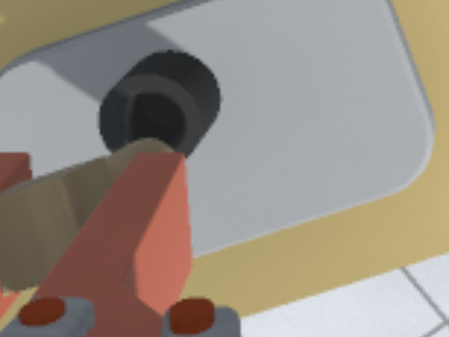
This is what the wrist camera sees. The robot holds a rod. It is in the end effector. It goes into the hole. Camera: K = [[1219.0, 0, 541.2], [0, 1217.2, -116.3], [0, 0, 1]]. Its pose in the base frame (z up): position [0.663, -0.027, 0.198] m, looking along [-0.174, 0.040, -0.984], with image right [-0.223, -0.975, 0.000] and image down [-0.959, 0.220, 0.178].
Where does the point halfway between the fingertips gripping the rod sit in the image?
(87, 210)
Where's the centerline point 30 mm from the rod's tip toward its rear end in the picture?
(53, 224)
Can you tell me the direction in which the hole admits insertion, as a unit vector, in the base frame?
[0.00, 0.00, -1.00]
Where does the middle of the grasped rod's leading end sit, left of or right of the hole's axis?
right
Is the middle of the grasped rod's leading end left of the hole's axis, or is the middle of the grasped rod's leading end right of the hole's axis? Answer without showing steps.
right
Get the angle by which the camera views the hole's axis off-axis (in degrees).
27°
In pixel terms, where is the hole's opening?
(149, 123)
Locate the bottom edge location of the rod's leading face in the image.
(148, 200)
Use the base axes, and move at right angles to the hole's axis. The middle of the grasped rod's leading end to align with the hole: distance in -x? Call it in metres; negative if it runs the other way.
-0.005
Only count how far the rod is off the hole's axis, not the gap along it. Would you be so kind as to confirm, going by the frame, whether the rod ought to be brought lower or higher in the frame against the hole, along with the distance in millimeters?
Higher, 5 mm
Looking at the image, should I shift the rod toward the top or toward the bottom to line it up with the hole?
Shift it toward the top of the image.
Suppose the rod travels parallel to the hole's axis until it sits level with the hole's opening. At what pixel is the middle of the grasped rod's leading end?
(161, 154)
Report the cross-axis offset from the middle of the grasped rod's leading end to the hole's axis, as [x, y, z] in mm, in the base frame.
[5.3, 0.3, 0.0]
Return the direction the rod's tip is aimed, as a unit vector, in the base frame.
[-0.19, -0.05, -0.98]
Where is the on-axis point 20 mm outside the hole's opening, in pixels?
(104, 176)
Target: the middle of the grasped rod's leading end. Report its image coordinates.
(149, 169)
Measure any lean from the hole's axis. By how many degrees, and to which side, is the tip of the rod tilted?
5° to the right
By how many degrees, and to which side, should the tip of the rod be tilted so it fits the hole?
5° to the left
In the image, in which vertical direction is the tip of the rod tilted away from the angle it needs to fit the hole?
Down
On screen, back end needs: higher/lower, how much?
Lower, 10°
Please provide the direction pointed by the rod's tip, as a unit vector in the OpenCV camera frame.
[0.09, 0.00, 1.00]
